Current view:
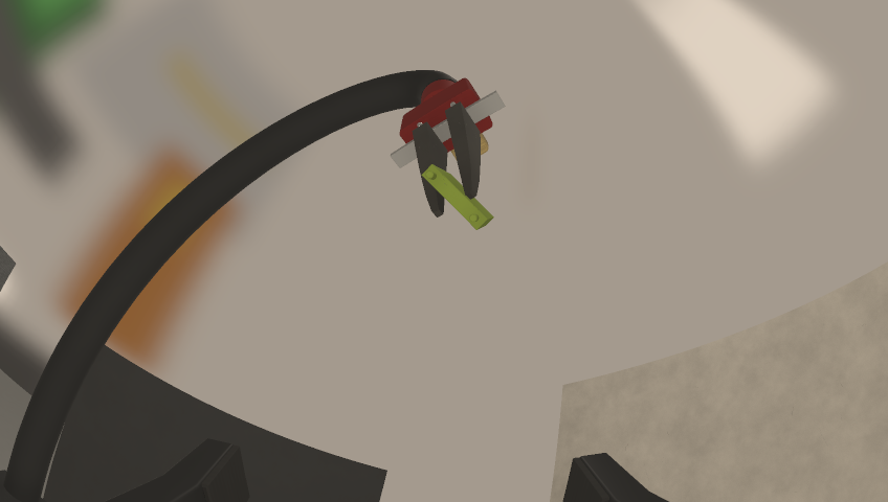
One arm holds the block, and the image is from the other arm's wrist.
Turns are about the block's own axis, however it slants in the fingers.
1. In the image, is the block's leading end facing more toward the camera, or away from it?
Toward
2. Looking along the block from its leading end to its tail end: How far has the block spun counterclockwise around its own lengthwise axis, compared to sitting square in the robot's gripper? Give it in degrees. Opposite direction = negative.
17
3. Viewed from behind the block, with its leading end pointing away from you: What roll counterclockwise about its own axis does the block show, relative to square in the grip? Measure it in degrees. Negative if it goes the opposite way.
-17
